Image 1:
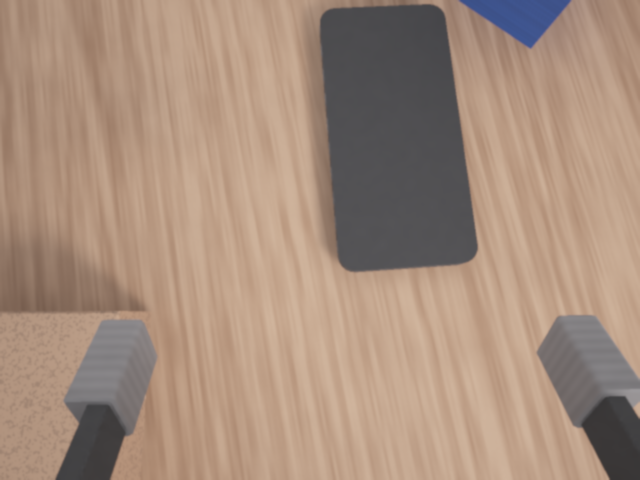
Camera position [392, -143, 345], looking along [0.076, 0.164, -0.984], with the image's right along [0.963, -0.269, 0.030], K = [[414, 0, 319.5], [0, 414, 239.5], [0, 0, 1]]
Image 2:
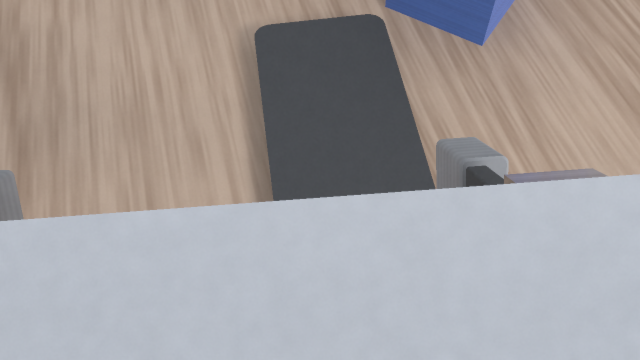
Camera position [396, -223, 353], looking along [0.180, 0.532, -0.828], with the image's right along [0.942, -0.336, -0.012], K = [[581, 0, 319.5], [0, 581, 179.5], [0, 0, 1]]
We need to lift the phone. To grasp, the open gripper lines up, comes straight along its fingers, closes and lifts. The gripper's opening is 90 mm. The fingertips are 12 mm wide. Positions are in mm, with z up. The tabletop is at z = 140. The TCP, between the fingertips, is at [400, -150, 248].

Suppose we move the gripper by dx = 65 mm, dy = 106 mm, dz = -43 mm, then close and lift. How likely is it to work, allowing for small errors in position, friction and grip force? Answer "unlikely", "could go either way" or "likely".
unlikely

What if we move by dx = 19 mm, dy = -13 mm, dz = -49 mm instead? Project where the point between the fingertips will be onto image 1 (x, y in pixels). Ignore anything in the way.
[401, 351]

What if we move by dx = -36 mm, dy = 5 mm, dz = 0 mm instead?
[190, 360]

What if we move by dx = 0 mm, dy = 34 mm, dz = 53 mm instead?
[316, 70]
